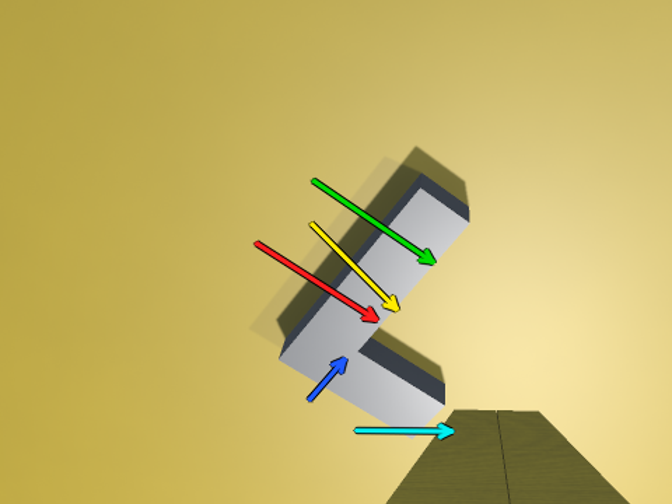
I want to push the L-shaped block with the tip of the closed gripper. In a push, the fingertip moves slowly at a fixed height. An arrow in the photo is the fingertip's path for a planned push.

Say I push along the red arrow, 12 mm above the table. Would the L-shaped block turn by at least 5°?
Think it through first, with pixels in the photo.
The push goes from (256, 243) to (375, 319).
In the photo, it goes mostly right.
The center of mass is at (376, 318).
The push's line passes through the center of mass.
Pushing right, through the center of mass, slides it with almost no turn.
Answer: No
